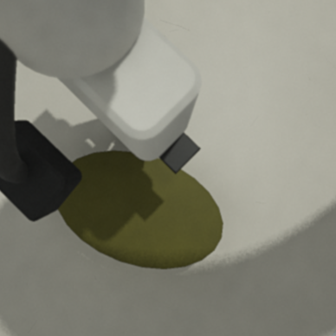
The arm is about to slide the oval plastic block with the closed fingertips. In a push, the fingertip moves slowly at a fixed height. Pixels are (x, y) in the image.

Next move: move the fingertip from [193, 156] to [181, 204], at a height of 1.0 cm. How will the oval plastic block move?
It slides, and turns clockwise by about 20° (seen from above).
